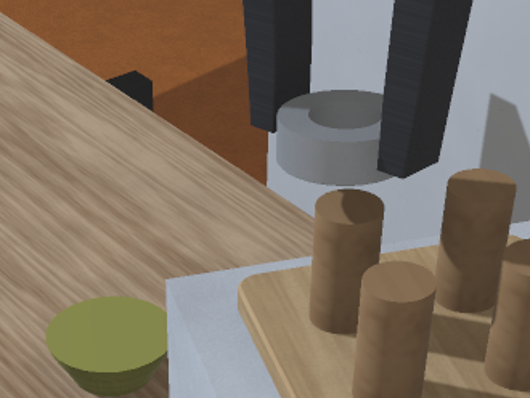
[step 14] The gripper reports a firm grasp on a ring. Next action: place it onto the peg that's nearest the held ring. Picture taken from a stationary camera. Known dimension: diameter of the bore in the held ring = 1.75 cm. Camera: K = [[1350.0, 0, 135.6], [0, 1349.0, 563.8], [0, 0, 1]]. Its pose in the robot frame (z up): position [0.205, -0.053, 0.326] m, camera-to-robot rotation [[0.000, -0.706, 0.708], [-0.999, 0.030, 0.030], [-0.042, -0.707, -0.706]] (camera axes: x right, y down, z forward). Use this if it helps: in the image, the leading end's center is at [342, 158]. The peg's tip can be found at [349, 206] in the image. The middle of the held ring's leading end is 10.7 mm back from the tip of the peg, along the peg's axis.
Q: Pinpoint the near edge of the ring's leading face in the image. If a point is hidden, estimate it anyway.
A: [340, 186]
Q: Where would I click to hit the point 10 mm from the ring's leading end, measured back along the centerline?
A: [345, 118]
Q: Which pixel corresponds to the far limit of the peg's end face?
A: [350, 188]
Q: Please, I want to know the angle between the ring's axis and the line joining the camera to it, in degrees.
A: 67
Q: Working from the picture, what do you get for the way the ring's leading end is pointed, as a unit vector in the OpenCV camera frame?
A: [0.04, 0.77, 0.64]
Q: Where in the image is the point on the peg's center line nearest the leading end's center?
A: [352, 166]
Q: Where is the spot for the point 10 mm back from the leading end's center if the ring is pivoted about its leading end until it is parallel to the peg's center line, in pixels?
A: [345, 119]
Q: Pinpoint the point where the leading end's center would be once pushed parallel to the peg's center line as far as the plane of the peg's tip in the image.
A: [339, 197]
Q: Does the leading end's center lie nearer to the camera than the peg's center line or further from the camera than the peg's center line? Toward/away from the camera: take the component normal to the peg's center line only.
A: further
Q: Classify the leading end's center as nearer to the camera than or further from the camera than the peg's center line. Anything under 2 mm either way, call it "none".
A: further
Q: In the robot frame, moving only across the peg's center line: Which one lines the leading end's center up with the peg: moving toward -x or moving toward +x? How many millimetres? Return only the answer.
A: 4.1 mm -x
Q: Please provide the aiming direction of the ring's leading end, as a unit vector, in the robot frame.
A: [-0.09, 0.01, -1.00]
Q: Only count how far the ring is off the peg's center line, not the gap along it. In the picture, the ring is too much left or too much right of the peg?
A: Too much left
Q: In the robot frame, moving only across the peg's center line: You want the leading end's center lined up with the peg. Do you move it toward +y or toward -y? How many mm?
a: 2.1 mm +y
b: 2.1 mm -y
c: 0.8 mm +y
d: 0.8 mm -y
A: b
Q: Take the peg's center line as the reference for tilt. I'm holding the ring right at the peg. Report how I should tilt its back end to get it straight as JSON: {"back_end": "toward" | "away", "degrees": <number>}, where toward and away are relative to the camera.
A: {"back_end": "toward", "degrees": 5}
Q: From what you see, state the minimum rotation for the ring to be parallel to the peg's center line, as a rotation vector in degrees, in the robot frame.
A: [0, -5, 0]
